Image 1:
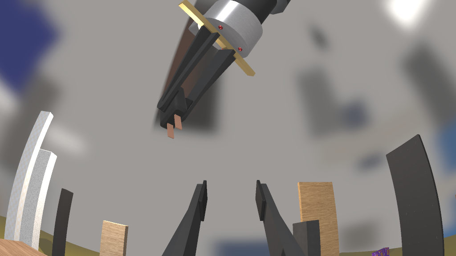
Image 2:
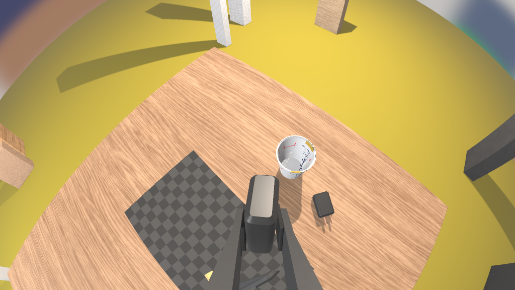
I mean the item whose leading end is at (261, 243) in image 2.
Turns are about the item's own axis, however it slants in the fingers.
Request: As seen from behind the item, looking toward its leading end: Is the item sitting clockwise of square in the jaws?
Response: Yes
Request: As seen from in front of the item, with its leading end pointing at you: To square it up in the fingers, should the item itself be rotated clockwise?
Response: Yes
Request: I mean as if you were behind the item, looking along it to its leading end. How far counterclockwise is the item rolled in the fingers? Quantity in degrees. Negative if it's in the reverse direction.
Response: -6
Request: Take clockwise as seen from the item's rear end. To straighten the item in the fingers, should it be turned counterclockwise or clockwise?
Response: Counterclockwise
